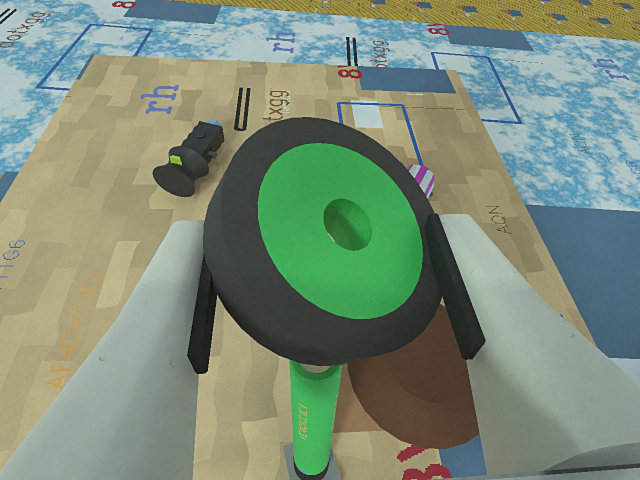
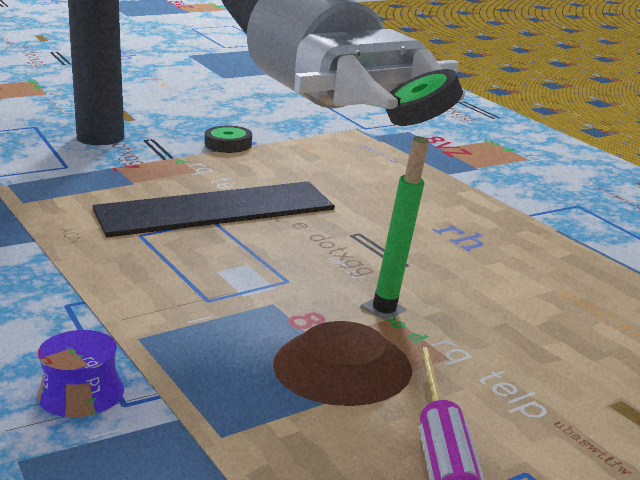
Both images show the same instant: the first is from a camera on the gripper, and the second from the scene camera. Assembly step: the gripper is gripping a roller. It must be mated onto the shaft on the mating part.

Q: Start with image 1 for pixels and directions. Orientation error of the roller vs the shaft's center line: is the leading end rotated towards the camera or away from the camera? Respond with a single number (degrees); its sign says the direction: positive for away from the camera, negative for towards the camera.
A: +20
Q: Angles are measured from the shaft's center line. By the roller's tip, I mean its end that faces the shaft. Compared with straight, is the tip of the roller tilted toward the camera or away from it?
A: The tip is tilted 20° away from the camera.
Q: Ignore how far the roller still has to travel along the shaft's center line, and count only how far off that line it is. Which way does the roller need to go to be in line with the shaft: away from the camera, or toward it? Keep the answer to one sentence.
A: It needs to go away from the camera.
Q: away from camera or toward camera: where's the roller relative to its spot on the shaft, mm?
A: toward camera, 2.5 mm
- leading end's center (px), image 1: (316, 249)
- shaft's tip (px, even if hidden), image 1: (318, 299)
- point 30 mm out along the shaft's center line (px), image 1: (323, 200)
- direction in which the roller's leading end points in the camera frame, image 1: [-0.47, 0.39, 0.79]
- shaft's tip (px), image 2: (421, 139)
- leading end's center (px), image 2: (426, 106)
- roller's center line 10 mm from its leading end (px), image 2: (420, 91)
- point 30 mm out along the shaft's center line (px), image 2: (431, 91)
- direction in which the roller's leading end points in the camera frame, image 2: [0.41, 0.82, 0.41]
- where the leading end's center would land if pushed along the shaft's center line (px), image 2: (420, 137)
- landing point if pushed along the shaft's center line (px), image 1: (314, 308)
